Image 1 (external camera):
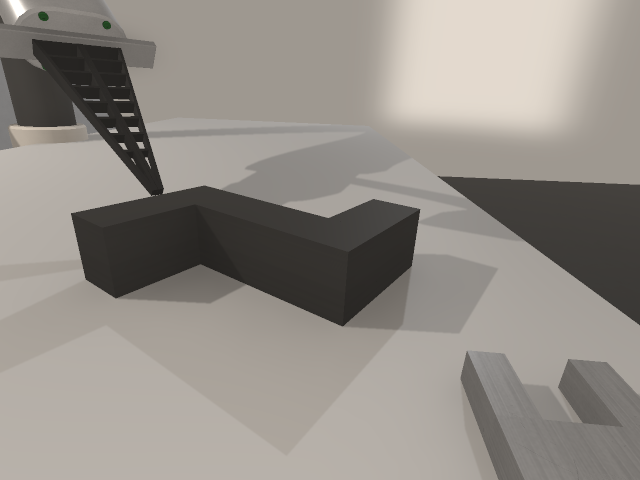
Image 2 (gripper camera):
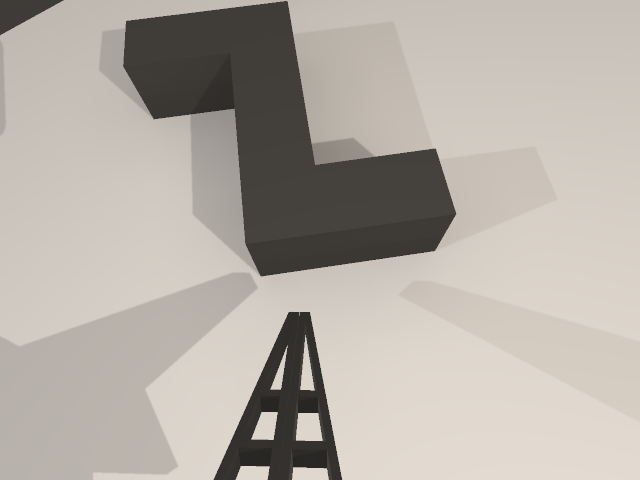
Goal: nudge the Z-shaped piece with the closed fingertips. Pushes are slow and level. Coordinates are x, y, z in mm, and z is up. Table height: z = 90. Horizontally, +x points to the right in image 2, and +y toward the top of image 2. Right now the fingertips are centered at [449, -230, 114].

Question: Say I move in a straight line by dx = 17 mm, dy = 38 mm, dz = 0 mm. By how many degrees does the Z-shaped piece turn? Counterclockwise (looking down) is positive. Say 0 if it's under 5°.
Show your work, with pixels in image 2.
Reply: The push goes from [299, 318] to [352, 204].
In image 2, it goes mostly up.
The center of mass is at [274, 131]. Projected to the push's height, it's at [271, 115].
The push's line passes right of the center of mass.
Pushing up, right of the center of mass, turns it counterclockwise.
Answer: 8
